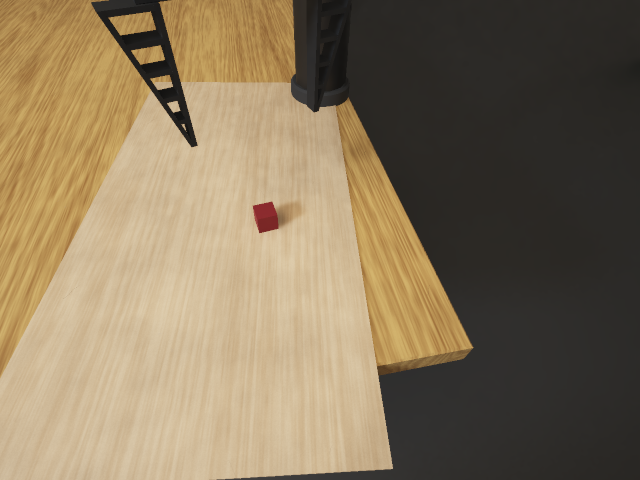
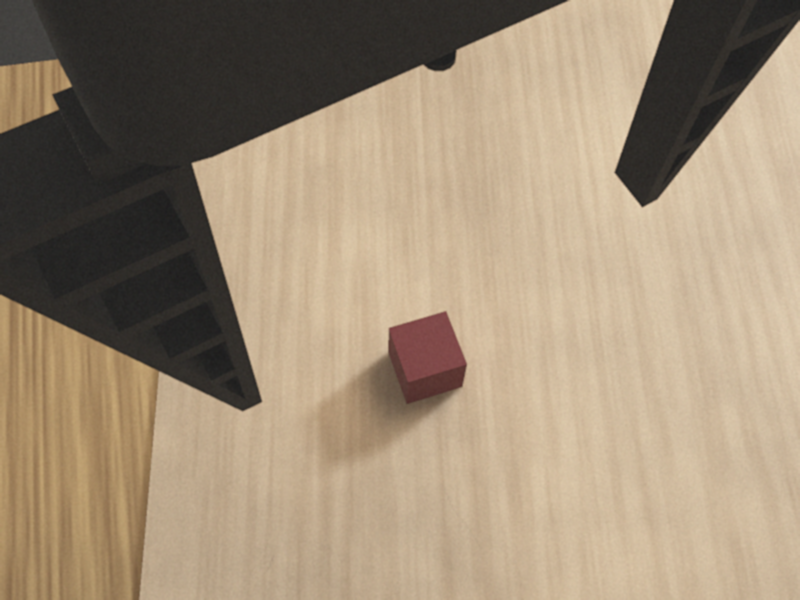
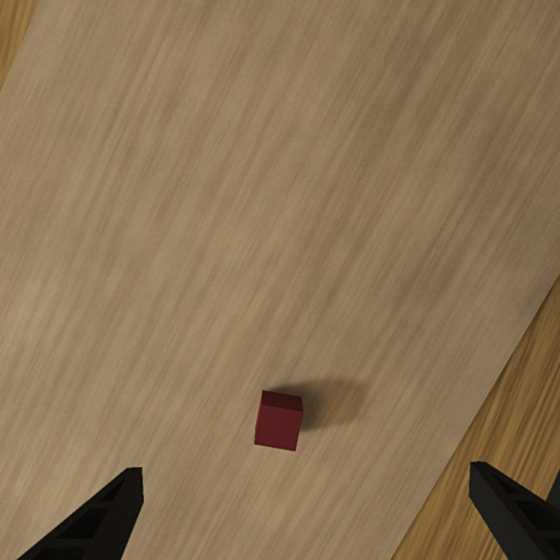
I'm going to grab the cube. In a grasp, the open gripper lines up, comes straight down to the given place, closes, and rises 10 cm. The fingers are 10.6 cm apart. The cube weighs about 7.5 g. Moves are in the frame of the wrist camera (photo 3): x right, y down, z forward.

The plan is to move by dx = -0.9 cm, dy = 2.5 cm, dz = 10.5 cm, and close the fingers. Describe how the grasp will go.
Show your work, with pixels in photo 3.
Open fingertips: (175, 459) and (382, 455)
Their height above the table: 0.4 cm
Way in: clear.
Between the pads: nothing. They close 0.5 cm to the side of it.
Answer: The fingers miss it, and close on air.

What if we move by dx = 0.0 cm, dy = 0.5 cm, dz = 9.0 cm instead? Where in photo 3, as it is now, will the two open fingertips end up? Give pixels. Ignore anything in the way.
(188, 427) and (406, 423)

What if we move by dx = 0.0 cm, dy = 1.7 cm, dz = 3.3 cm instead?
(164, 496) and (440, 491)

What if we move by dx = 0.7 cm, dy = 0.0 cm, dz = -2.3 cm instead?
(146, 515) and (520, 508)

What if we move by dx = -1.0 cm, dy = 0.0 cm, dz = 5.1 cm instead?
(149, 440) and (404, 436)

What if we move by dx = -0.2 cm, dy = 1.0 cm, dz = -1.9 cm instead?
(121, 542) and (485, 535)

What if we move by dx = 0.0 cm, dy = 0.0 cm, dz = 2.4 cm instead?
(159, 460) and (447, 455)

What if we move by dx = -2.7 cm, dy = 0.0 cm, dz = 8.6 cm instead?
(132, 418) and (353, 414)
